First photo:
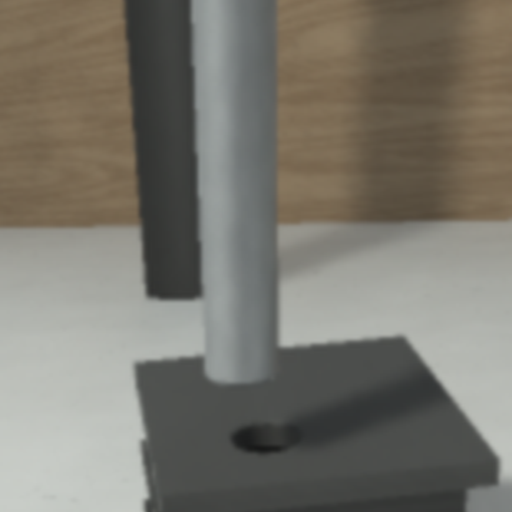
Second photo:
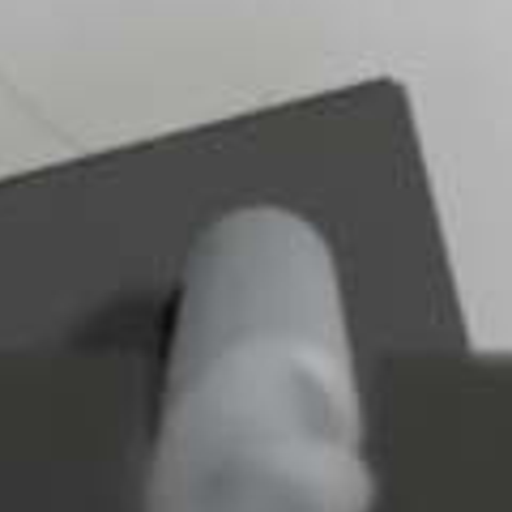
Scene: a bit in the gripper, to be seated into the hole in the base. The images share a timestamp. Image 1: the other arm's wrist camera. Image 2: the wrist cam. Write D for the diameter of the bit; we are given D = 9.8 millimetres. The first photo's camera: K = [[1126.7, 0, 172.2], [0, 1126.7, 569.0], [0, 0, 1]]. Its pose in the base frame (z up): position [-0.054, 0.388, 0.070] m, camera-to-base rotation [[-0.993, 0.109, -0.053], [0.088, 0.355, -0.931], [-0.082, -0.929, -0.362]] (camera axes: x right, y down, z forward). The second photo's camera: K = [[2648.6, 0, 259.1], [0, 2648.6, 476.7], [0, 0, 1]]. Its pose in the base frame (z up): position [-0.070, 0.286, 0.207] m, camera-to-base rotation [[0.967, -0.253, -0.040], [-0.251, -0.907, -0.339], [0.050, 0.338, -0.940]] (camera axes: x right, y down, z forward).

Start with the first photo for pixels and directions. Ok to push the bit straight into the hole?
No. Tilt the bit's tail end 5 degrees nearer to the camera, pivoting on its leading end. Move the bit 3.0 mm to the right and 5.0 mm further from the camera. Then push it straight in.
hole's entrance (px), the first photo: (265,436)
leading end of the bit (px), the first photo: (242,378)
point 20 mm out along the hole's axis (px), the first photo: (262,301)
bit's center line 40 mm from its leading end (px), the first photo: (235,51)
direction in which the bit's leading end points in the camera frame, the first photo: [0.05, 0.88, 0.47]
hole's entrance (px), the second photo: (226,341)
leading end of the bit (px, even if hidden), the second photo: (260,279)
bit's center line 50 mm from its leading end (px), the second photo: (260,447)
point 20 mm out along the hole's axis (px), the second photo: (222,374)
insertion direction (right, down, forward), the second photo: [0.00, -0.15, 0.99]
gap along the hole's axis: 11.2 mm
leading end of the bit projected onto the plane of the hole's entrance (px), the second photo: (260,266)
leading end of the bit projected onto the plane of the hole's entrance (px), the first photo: (244,453)
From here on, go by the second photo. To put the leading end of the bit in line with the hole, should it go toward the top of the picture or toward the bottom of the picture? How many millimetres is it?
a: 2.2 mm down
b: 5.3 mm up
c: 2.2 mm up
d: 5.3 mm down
d
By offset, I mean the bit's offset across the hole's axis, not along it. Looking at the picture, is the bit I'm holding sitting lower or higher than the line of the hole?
higher
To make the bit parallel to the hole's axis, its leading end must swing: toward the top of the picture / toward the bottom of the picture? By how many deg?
down, 5 degrees
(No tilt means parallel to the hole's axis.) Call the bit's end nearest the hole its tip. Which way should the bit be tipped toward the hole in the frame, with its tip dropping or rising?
dropping
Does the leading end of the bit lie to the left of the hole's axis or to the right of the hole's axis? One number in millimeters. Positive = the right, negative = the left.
2.4
